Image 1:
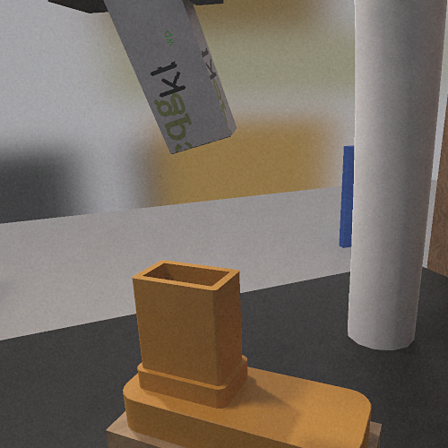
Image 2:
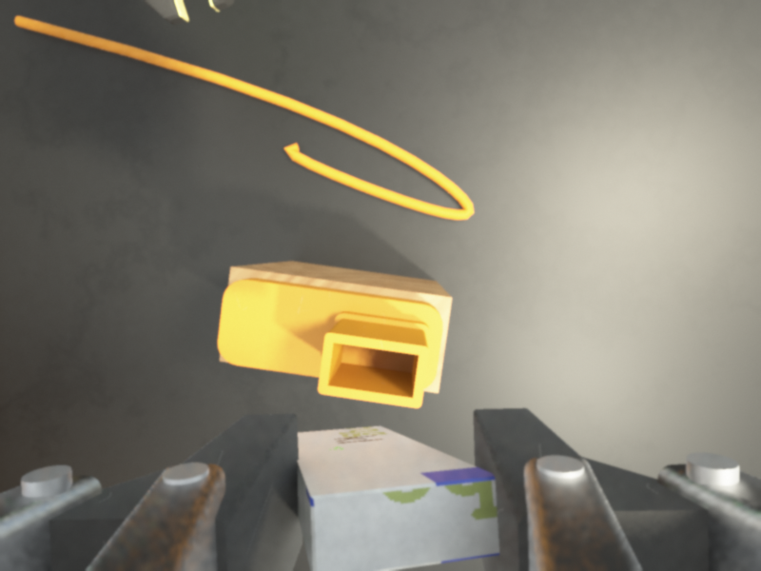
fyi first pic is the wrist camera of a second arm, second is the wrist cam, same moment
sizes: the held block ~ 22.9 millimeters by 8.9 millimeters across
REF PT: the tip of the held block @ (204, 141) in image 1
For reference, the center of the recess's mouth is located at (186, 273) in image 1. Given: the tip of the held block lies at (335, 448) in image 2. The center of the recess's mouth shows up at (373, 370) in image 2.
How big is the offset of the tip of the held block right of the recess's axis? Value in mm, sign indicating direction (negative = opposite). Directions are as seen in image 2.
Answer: -3.3
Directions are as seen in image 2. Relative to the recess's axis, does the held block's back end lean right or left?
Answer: Right
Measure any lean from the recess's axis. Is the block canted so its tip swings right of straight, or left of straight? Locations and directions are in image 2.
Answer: Left
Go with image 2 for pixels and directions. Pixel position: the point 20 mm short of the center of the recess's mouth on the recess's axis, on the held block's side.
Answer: (368, 385)
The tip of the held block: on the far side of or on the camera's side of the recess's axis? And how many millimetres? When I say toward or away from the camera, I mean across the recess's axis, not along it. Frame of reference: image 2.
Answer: Far side, 10.3 mm
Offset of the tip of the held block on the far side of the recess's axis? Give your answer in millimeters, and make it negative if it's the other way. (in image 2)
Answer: 10.3
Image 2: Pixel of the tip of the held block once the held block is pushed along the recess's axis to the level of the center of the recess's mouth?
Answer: (354, 396)
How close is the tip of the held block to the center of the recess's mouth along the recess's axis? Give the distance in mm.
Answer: 46.1 mm
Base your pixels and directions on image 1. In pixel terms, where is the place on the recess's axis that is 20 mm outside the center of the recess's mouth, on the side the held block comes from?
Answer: (182, 220)
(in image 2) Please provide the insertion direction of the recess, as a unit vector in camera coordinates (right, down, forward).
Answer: [0.04, -0.05, 1.00]
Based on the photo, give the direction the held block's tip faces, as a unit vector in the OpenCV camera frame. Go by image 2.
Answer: [-0.21, 0.18, 0.96]
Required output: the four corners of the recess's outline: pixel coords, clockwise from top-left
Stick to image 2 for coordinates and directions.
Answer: (333, 342), (419, 354), (413, 398), (327, 385)
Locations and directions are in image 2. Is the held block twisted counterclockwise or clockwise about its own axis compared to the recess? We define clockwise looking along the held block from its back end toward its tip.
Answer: Counterclockwise
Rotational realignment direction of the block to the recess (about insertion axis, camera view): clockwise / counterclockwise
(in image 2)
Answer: clockwise
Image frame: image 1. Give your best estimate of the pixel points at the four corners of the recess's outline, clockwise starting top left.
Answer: (142, 275), (164, 262), (230, 271), (211, 286)
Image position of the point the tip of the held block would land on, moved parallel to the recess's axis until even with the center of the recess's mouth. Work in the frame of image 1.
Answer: (210, 266)
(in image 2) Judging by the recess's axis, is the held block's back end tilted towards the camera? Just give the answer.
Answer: Yes
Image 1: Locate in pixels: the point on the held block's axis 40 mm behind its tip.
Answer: (154, 17)
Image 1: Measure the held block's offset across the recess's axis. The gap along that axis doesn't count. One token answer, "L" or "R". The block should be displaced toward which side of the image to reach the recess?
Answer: L
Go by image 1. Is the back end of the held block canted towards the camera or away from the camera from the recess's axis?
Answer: Towards
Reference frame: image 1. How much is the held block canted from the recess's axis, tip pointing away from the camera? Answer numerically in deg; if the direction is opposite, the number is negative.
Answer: 7
